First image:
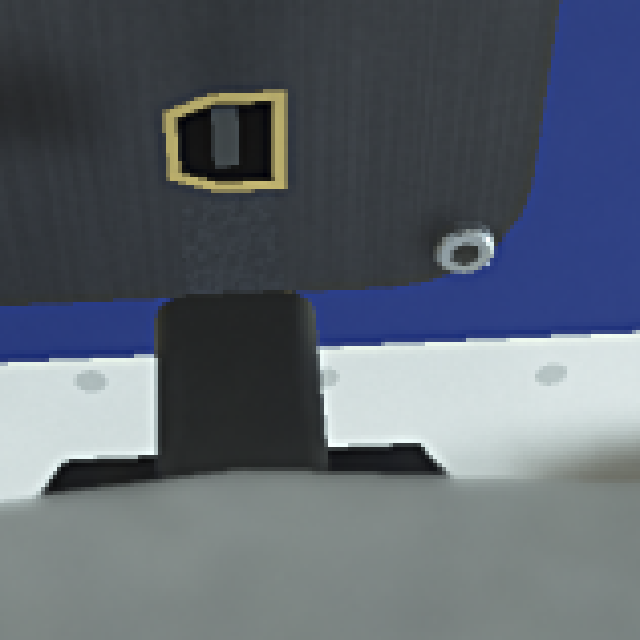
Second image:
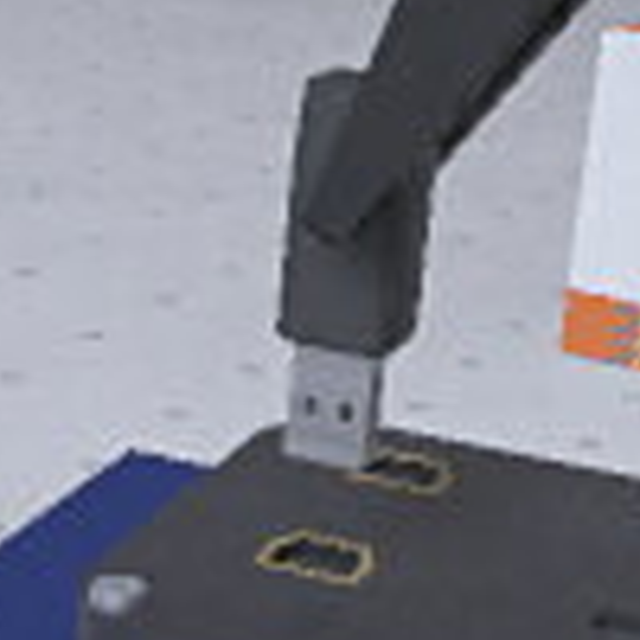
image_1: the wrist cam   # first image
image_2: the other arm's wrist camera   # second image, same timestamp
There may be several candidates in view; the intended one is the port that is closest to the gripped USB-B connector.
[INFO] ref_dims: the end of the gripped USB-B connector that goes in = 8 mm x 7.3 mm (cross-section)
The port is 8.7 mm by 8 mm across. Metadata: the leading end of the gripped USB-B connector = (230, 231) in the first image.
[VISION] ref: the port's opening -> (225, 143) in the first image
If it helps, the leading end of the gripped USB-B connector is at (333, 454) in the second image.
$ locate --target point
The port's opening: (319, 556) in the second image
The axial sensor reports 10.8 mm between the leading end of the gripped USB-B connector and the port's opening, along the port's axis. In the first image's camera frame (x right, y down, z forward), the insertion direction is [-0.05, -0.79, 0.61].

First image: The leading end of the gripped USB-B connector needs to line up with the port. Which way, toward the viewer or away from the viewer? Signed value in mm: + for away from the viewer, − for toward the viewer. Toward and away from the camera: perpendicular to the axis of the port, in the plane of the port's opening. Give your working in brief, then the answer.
The first image: tip at (230, 231), port at (225, 143)
The second image: tip at (333, 454), port at (319, 556)
Let g be the gap along the axis, d the offset away from the first image's camera, and s the offset to the right in the first image
s ≈ 0.0 mm
In the first image it looks 6.8 mm out along the axis: 0.65 g + 0.76 d = 6.8
In the second image it looks 10.0 mm out along the axis: 0.93 g + 0.1 d - 0.36 s = 10.0
Solving: g = 10.8 mm, d = -0.3 mm
Final answer: 0.3
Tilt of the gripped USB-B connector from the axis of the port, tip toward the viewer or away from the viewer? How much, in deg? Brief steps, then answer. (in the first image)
If it were straight, the gripped USB-B connector would be seen about 44° from end-on
It's seen about 44° from end-on
Its tail end leans 44 - 44 = 0°
Final answer: 0°
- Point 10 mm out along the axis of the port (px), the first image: (230, 226)
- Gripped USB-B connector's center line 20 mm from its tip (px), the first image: (240, 426)
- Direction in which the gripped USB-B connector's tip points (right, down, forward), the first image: [-0.05, -0.79, 0.61]
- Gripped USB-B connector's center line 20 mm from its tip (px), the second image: (355, 256)
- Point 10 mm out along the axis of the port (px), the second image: (329, 461)
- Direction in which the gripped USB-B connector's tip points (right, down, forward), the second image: [-0.09, 0.96, 0.28]
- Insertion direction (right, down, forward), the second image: [-0.09, 0.96, 0.27]
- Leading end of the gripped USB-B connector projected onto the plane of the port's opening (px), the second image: (322, 557)
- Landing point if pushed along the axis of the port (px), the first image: (225, 140)
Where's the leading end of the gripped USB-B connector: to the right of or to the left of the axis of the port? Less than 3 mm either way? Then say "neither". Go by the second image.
neither
